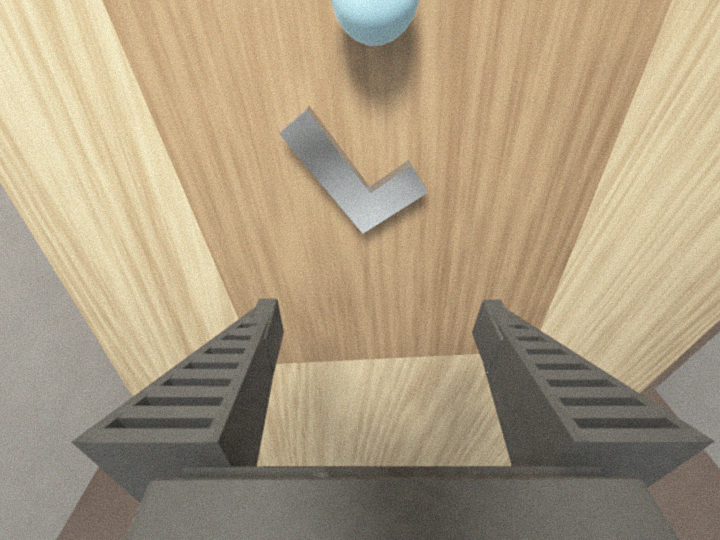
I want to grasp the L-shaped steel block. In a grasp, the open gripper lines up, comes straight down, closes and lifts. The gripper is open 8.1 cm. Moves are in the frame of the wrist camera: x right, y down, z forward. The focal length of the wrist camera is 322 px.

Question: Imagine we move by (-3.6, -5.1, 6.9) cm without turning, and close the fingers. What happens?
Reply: A finger hits the L-shaped steel block on the way in.

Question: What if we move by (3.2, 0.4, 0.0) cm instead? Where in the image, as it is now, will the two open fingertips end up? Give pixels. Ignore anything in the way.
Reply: (357, 324) and (552, 325)

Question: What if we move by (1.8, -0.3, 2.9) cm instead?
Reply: (331, 300) and (491, 301)

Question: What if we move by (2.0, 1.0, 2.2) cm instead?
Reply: (334, 329) and (502, 330)

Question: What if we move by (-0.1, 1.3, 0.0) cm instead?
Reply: (278, 348) and (473, 348)

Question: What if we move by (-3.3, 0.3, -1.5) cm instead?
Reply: (180, 328) and (400, 329)

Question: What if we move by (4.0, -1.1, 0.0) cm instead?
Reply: (377, 288) and (571, 289)

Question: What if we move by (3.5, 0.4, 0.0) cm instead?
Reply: (365, 325) and (559, 326)
